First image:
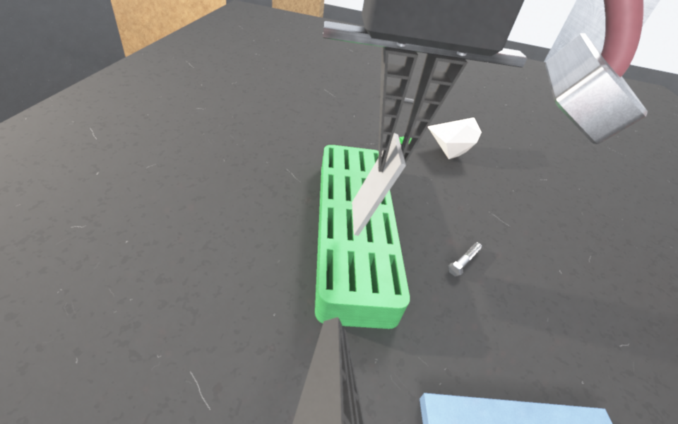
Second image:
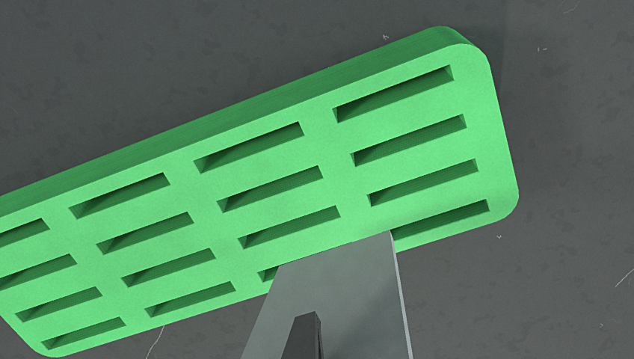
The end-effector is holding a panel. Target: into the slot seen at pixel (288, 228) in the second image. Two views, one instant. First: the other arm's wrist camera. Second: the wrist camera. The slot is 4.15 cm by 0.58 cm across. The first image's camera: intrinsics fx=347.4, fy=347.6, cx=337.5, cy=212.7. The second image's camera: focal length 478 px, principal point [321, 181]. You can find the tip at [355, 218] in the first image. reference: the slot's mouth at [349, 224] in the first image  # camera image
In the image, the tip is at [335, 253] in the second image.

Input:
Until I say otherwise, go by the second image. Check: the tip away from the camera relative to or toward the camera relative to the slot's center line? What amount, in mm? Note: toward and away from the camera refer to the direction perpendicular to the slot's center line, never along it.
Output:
Toward, 7.3 mm

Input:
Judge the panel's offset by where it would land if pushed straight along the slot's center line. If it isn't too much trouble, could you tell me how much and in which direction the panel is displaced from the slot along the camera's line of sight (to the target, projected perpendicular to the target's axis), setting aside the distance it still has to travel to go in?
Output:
7.3 mm toward the camera
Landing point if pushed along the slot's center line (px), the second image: [333, 213]

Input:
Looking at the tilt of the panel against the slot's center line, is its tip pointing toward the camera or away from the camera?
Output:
Away

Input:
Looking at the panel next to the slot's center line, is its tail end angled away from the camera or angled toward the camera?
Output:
Toward
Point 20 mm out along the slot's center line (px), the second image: [284, 259]
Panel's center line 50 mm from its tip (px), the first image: [382, 174]
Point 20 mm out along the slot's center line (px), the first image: [353, 208]
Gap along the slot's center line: 25.1 mm
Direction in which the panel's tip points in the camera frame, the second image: [0.09, -0.24, 0.97]
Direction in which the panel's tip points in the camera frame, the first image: [-0.39, 0.67, 0.63]

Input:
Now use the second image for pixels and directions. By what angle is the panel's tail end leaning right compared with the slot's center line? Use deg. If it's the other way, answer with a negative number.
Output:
-5

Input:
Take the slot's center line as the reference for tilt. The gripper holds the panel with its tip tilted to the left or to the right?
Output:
The tip is tilted to the right.
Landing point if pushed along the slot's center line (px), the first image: [350, 238]

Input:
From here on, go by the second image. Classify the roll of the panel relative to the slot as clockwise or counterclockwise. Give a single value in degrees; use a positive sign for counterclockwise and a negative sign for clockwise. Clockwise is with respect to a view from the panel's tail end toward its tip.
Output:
0

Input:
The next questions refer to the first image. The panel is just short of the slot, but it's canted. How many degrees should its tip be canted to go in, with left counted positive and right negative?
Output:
-15°

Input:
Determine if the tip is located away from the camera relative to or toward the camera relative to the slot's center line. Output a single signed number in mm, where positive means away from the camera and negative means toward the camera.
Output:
-18.5

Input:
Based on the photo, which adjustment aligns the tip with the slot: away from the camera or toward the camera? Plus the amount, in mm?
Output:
Away, 18.5 mm
